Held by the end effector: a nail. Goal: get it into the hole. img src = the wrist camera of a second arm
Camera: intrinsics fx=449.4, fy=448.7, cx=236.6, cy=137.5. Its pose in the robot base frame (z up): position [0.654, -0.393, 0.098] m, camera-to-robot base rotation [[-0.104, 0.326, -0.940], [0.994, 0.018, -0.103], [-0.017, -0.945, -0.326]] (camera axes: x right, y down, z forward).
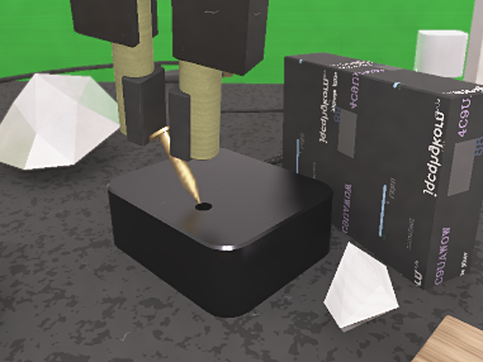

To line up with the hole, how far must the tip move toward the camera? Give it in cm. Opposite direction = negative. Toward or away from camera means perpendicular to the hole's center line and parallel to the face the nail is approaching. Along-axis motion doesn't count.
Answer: 0.1
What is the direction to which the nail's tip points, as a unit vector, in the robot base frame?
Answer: [0.30, 0.47, -0.83]
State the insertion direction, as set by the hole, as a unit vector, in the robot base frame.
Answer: [0.00, 0.00, -1.00]
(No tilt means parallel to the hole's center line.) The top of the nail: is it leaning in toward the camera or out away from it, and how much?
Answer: Out away from the camera, 25 degrees
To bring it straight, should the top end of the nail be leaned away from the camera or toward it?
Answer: Lean it 25 degrees toward the camera.
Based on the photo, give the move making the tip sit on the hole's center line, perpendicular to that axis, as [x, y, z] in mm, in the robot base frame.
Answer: [0.5, 1.4, 0.0]
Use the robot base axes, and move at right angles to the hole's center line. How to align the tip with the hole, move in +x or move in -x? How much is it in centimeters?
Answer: +x, 0.1 cm
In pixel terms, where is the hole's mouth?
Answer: [203, 206]
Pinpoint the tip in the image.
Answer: [199, 203]
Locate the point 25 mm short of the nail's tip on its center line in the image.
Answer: [167, 138]
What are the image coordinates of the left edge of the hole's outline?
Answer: [194, 207]
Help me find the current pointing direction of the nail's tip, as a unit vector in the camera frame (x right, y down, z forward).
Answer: [0.45, 0.89, -0.06]
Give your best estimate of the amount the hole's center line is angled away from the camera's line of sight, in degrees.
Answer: 62 degrees
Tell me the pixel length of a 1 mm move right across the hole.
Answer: 2.9
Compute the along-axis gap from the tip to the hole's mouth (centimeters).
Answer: 0.1 cm
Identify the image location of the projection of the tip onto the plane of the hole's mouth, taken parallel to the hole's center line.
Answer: [199, 205]
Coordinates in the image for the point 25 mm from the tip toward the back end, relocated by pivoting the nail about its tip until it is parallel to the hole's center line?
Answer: [196, 134]
